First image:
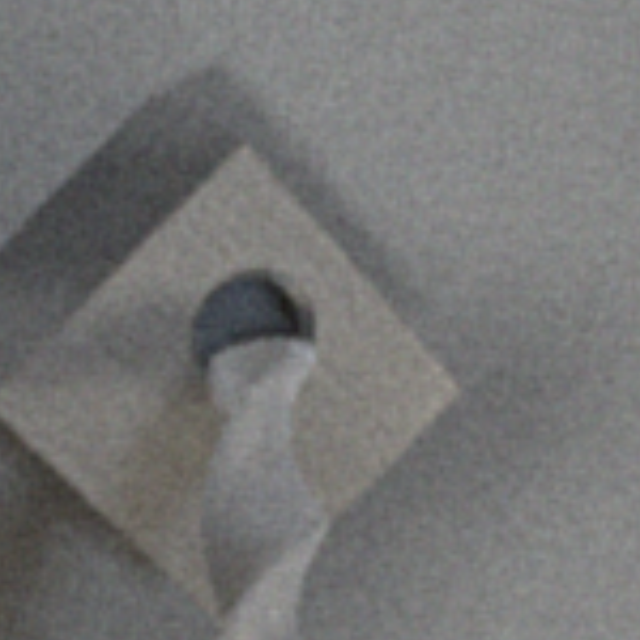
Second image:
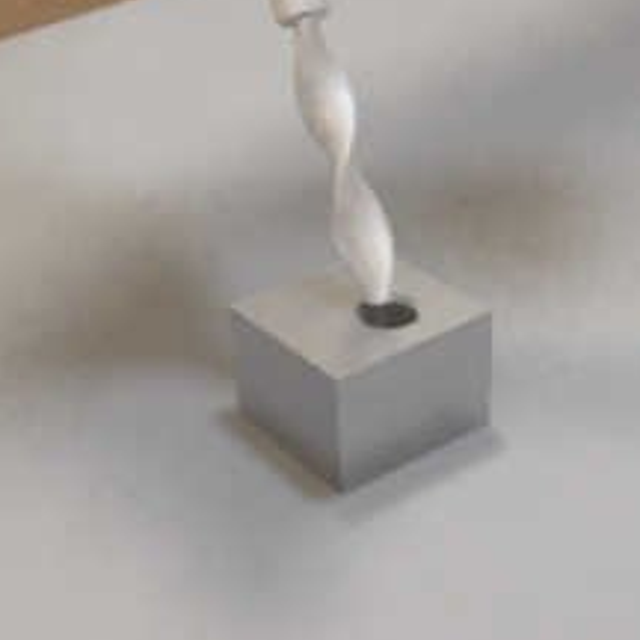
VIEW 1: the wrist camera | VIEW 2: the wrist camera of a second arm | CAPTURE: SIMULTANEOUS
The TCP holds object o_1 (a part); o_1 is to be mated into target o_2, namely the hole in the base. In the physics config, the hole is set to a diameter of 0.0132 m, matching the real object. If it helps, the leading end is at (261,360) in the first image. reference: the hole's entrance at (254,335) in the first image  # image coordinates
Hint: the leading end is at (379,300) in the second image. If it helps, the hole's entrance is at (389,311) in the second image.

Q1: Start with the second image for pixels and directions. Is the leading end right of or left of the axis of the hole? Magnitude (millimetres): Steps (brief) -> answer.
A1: Leading end at (379,300), hole at (389,311)
Gap along the axis ≈ 2.8 mm
Pushed straight in, it lands at (379,310)
Its miss has a component of 9.9 px left
Scale that way ≈ 4.37 px/mm
Offset = 9.9 / 4.37 = 2.3 mm
So: left, 2.3 mm
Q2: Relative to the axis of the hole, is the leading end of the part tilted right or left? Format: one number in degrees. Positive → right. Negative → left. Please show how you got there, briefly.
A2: Leading end at (379,300)
50 mm back along its center line: (322,86)
If it were straight, that would be at (373,91)
The difference has a component of 53.1 px left
At about 4.61 px/mm, that's 53.1 / 4.61 = 11.5 mm
Its back end leans asin(11.5 / 50) = 13° that way, so its leading end points right
So: 13
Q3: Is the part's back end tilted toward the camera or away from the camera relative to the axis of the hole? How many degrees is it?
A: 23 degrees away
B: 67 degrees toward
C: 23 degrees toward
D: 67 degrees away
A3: A
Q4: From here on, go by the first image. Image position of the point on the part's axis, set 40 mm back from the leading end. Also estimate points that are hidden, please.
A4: (265,580)
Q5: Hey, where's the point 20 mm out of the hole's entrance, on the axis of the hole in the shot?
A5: (325,386)
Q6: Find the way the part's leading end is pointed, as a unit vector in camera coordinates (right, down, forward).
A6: [0.05, -0.58, 0.81]
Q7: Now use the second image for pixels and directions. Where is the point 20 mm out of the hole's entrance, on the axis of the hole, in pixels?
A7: (387,232)
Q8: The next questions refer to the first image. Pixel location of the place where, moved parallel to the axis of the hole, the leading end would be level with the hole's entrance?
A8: (252,353)
